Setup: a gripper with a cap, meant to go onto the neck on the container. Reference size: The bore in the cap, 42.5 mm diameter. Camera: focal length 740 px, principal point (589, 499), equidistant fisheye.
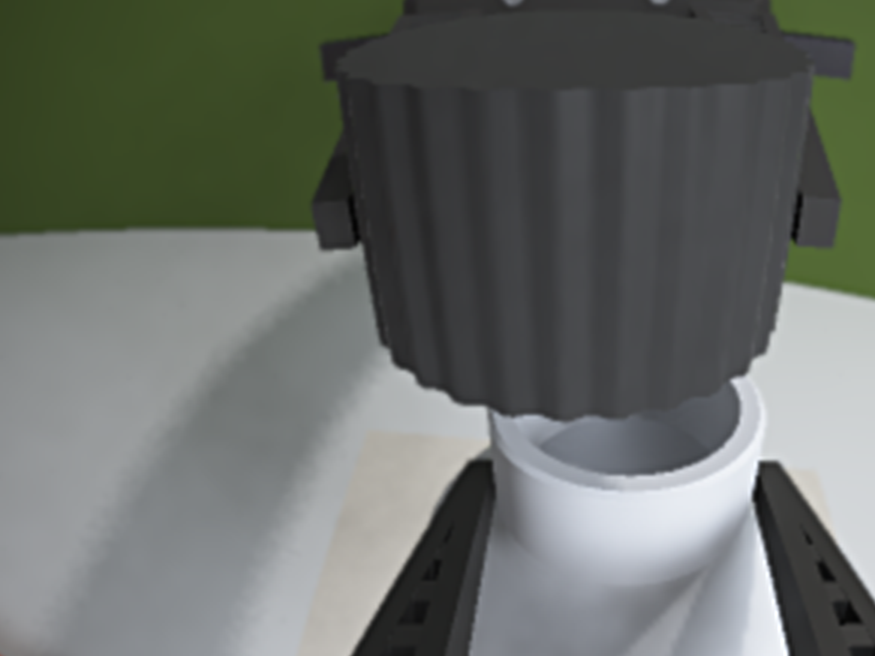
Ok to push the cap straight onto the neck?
No. Move the cap 6.8 mm right and 8.2 mm away from the camera. Then guide it straight on.
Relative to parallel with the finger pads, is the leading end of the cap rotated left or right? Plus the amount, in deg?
left, 1 degree
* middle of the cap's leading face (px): (576, 297)
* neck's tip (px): (626, 397)
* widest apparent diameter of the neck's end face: 268 px
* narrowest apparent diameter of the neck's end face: 163 px
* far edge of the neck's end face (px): (624, 327)
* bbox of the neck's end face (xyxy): [492, 327, 760, 490]
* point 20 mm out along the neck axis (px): (630, 276)
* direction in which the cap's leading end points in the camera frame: [0.00, 0.70, 0.71]
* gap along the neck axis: 21.5 mm
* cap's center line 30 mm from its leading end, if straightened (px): (572, 49)
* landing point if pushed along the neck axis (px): (578, 433)
